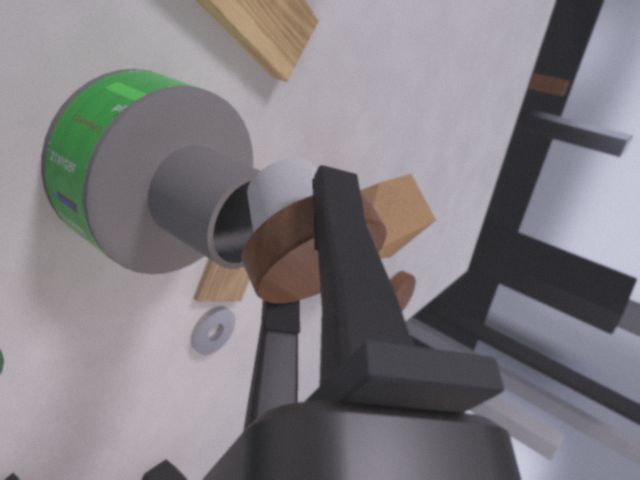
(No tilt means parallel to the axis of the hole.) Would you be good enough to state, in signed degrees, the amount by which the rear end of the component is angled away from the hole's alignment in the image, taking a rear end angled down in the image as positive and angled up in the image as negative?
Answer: +32°
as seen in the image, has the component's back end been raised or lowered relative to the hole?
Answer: it's been lowered.
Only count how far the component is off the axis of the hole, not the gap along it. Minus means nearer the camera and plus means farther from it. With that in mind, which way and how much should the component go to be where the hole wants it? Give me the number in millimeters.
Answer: +6.6 mm
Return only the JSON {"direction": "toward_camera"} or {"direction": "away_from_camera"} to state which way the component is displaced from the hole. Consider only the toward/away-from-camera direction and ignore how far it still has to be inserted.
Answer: {"direction": "toward_camera"}
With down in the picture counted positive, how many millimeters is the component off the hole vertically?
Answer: -17.7 mm
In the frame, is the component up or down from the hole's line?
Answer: It's up from the line in the frame.
